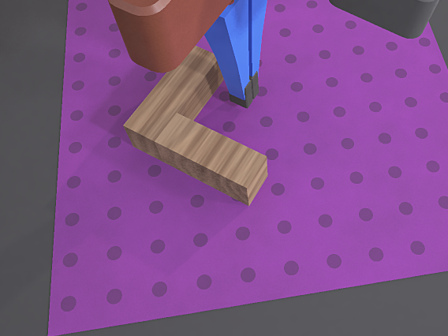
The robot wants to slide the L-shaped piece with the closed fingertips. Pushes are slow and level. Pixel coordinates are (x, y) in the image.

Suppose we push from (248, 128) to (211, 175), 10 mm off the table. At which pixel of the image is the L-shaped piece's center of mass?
(192, 127)

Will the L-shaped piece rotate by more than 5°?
Yes
